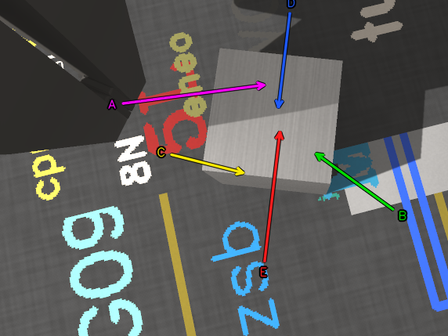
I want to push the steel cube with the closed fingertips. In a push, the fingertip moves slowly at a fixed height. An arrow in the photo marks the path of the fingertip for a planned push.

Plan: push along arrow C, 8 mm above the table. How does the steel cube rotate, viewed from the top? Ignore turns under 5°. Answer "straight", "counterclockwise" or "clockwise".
counterclockwise
